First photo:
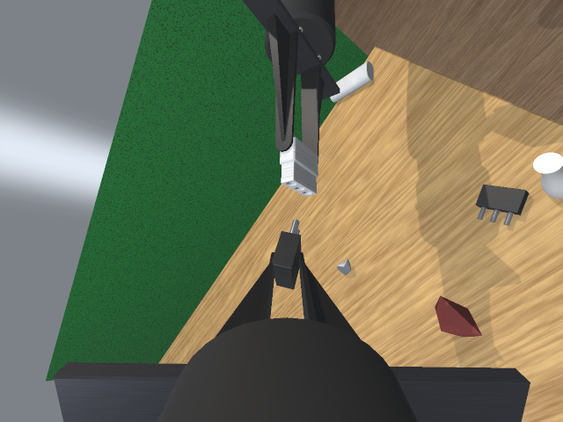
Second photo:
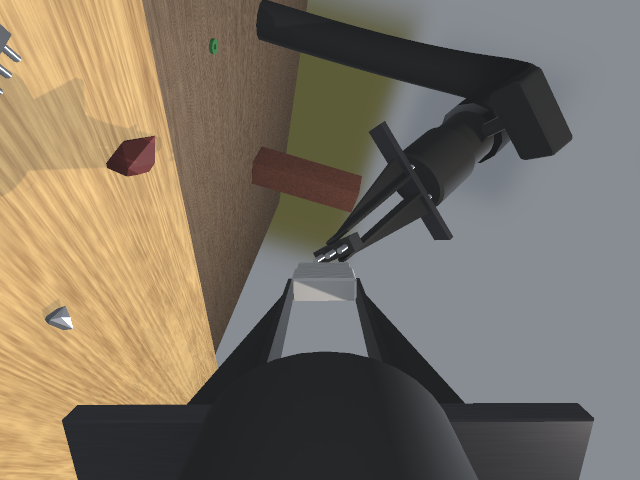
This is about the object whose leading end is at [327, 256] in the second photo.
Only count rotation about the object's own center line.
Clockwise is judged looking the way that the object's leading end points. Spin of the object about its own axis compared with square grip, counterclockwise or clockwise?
Counterclockwise
